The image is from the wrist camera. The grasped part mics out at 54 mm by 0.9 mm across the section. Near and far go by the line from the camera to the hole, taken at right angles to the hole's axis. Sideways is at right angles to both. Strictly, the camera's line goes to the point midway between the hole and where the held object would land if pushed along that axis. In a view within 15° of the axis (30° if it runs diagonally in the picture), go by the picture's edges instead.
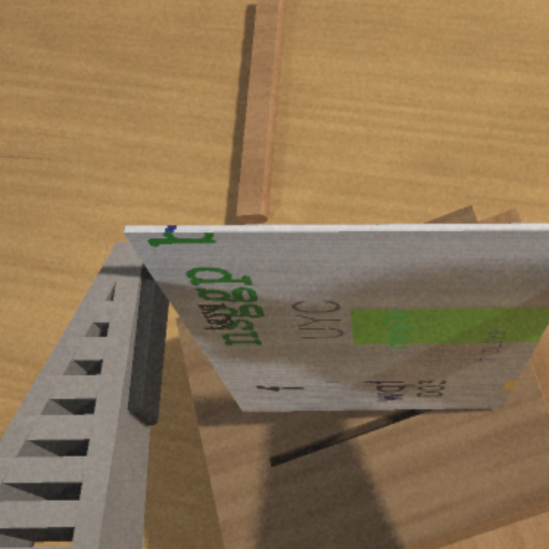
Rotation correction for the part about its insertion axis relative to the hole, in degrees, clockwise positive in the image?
-16

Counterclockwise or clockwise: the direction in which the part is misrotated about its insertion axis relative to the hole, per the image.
clockwise

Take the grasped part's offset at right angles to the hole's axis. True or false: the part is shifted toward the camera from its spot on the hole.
False

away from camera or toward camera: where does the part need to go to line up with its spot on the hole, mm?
toward camera, 1.2 mm

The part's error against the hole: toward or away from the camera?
Away

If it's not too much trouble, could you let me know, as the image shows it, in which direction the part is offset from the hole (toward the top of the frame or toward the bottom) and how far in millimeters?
Toward the top of the frame, 0.9 mm

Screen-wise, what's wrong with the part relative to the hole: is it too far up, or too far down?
It's too far up on the screen.

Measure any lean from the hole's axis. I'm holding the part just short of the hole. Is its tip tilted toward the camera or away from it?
Away from the camera.

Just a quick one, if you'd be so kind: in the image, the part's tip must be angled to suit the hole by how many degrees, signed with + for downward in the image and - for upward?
-11°

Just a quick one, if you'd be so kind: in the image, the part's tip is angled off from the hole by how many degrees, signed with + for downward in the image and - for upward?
+11°
